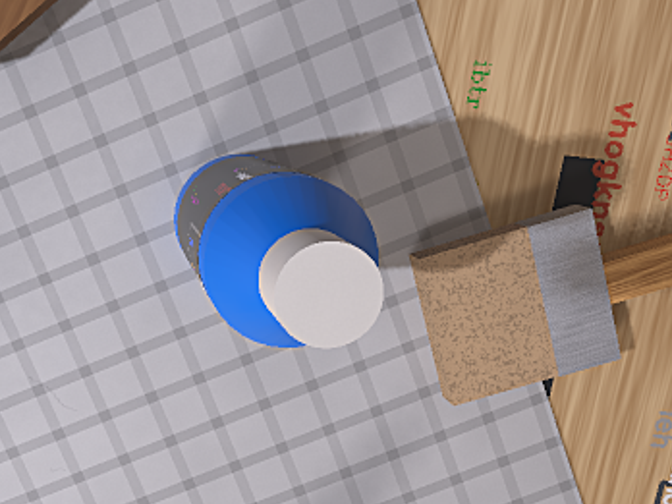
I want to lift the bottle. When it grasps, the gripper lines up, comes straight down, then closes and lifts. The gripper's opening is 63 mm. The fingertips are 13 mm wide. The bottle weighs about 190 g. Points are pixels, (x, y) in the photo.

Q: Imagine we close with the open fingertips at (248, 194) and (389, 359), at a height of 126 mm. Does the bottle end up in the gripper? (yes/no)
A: yes
